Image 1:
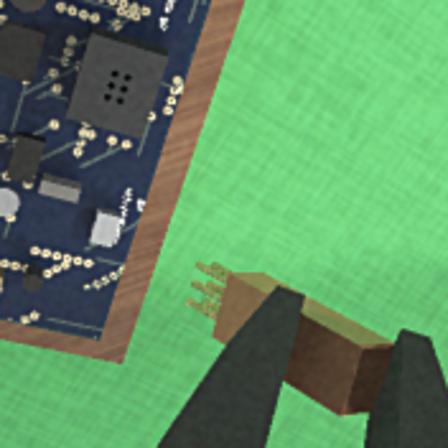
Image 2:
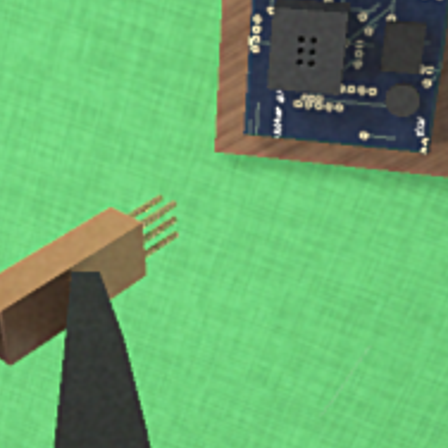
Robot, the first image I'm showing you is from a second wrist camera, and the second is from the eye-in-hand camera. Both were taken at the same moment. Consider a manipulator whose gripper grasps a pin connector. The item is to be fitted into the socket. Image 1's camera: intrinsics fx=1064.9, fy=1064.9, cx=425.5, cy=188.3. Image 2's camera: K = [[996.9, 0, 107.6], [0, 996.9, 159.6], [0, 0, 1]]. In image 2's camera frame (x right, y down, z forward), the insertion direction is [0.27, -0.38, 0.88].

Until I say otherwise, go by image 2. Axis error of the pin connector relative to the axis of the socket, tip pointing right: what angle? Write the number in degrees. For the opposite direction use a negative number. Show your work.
Tip at [168, 215]
20 mm back along its center line: [62, 283]
If it were straight, that would be at [133, 286]
The difference has a component of 70.9 px left
At about 7.97 px/mm, that's 70.9 / 7.97 = 8.9 mm
Its rear end leans asin(8.9 / 20) = 26° that way, so its tip points right
Answer: +26

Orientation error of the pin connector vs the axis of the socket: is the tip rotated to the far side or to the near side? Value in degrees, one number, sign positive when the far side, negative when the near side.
-19

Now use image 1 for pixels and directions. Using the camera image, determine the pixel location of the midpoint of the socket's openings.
[117, 87]

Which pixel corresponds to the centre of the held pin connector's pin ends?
[201, 283]

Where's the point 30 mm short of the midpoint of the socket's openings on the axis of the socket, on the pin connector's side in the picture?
[117, 131]

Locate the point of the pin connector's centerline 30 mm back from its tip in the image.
[357, 373]

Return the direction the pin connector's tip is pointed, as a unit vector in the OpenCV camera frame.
[-0.73, -0.29, 0.62]

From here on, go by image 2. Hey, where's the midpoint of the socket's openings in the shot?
[306, 51]

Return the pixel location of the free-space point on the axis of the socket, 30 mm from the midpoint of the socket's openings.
[291, 97]

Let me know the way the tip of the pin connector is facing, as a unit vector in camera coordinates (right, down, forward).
[0.72, -0.40, 0.57]

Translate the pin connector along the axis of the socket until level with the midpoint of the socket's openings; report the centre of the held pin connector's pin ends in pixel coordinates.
[253, 44]

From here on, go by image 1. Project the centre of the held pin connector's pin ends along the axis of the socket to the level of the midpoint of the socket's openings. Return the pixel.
[171, 106]

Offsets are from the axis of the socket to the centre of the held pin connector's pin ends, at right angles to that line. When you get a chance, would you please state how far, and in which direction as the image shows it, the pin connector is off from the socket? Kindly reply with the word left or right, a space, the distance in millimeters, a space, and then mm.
right 10.3 mm
